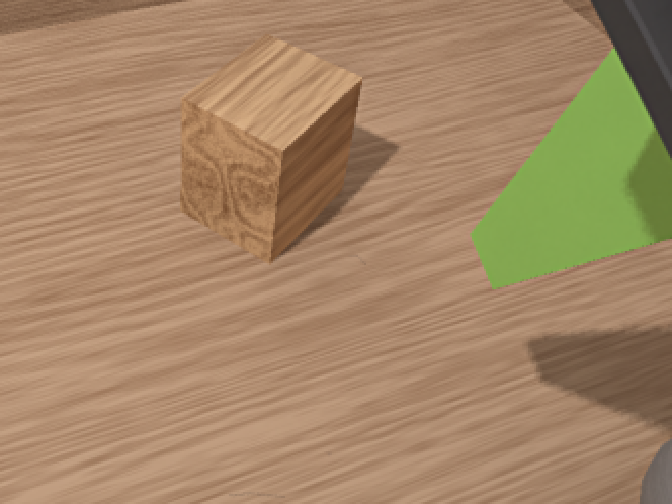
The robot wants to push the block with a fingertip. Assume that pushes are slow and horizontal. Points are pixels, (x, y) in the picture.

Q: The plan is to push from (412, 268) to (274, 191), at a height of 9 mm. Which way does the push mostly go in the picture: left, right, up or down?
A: left

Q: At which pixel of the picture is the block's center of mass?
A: (268, 147)

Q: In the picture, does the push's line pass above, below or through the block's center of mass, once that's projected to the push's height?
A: Through it

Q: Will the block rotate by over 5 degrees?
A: No.
